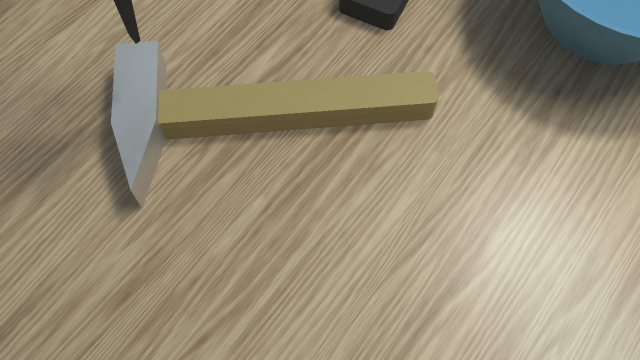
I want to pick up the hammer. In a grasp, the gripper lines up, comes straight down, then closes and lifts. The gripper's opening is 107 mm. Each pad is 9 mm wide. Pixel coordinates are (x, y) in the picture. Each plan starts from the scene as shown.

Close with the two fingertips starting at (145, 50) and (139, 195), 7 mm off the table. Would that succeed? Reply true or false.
false

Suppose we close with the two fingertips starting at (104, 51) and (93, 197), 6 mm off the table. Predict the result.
The fingers miss it, and close on air.

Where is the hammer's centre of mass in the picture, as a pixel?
(155, 108)

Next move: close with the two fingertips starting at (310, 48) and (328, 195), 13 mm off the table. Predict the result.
It swings in the fingers, since they grip too far from its center of mass.

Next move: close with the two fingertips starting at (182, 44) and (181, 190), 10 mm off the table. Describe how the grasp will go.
It's held firmly, and lifts cleanly.

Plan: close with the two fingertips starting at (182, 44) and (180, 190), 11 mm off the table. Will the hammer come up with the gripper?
Yes
